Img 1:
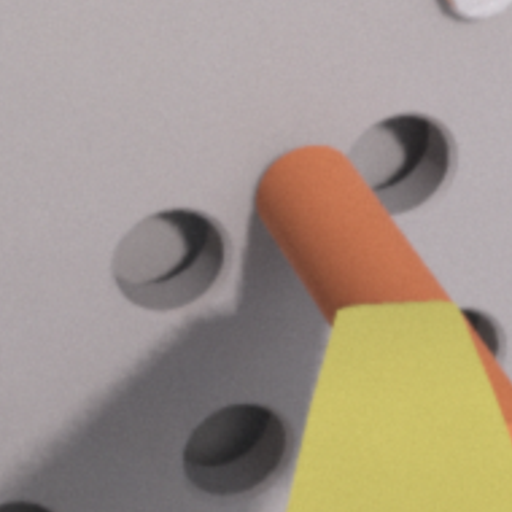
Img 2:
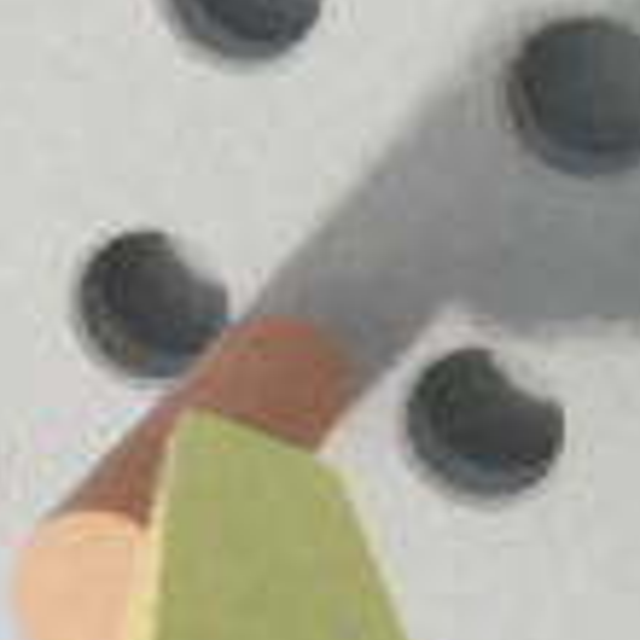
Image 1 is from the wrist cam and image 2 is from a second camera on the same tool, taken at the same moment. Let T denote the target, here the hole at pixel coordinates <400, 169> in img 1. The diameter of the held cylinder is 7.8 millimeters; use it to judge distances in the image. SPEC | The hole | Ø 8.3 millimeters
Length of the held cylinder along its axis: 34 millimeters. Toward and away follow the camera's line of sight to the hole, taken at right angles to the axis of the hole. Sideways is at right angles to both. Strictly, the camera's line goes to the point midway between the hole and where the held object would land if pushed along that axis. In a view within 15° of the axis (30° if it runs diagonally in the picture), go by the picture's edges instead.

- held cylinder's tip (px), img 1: (306, 190)
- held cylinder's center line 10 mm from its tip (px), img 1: (357, 264)
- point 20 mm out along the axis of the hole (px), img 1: (508, 303)
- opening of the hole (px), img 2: (151, 308)
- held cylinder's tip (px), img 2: (272, 387)
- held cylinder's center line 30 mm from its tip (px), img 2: (118, 571)
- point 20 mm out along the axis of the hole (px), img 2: (36, 443)
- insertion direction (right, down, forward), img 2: [0.26, -0.25, 0.93]
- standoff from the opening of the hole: 0.5 mm
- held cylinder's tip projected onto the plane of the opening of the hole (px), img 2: (274, 384)
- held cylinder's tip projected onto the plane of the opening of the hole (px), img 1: (304, 188)
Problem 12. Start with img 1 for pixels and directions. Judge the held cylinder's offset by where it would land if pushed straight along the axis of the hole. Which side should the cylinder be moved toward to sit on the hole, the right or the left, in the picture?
right
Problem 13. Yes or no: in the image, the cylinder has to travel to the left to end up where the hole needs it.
No
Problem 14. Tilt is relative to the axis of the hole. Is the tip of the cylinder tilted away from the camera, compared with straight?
No
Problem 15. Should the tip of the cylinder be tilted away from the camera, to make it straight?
Yes
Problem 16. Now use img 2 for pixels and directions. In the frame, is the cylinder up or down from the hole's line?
It's down from the line in the frame.
